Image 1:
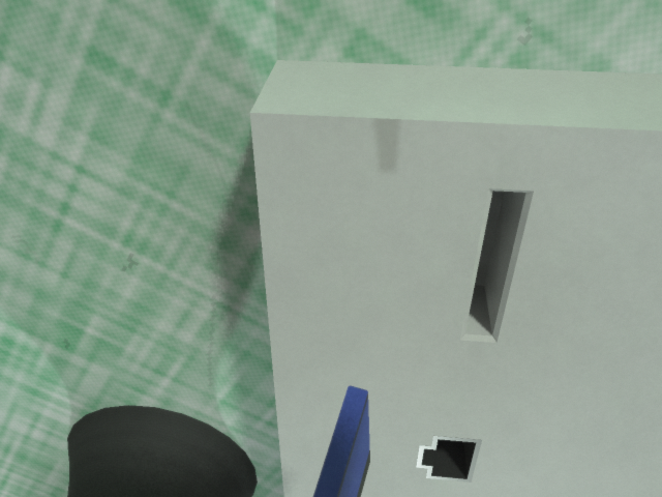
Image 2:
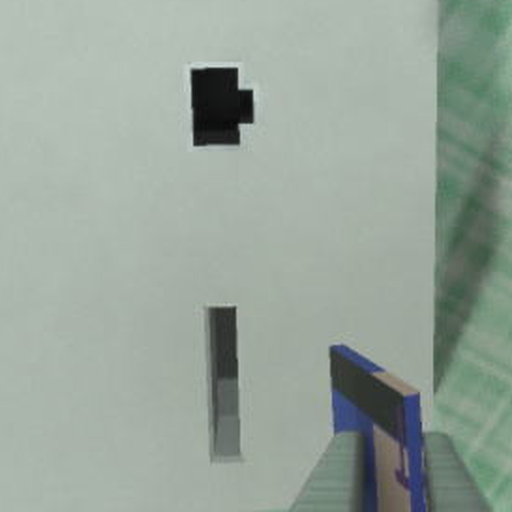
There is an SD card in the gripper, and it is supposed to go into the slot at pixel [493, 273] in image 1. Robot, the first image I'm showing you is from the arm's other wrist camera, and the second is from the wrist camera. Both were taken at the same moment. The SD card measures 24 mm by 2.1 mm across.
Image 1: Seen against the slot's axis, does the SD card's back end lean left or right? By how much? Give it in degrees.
Left, 14°
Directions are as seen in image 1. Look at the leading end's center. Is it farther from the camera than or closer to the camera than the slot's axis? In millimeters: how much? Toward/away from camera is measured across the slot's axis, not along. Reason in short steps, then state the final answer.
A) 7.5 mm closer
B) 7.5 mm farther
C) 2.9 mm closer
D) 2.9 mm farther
Image 1: leading end at (361, 427), slot at (493, 273)
Image 2: leading end at (340, 434), slot at (224, 385)
Let g be the gap along the axis, d the offset away from image 1's camera, and s the offset to the right in image 1
s ≈ -17.6 mm
In image 1 it looks 15.3 mm out along the axis: 0.64 g + 0.76 d + 0.12 s = 15.3
In image 2 it looks 5.4 mm out along the axis: 0.49 g - 0.84 d + 0.22 s = 5.4
Solving: g = 23.8 mm, d = 2.9 mm
Answer: D
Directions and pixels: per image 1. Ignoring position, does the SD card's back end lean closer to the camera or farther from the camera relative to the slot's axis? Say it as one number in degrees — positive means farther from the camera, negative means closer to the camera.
16
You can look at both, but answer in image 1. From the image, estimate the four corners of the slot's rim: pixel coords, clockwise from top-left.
(493, 193), (527, 195), (492, 339), (465, 337)
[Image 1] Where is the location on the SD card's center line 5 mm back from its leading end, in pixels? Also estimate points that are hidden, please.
(348, 469)
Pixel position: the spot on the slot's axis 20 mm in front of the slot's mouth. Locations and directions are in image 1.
(513, 383)
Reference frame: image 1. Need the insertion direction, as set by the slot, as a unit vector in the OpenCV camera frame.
[0.10, -0.60, 0.79]
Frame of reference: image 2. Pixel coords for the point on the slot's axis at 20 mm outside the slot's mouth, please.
(217, 458)
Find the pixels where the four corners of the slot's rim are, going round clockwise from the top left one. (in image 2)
(208, 309), (235, 308), (240, 458), (214, 459)
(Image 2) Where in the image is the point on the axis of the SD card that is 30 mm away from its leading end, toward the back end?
(411, 501)
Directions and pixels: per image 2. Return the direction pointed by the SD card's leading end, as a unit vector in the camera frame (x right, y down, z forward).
[-0.29, 0.09, 0.95]
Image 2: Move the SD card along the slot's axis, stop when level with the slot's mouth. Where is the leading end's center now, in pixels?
(332, 349)
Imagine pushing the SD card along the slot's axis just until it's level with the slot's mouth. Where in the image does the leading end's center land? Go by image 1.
(371, 293)
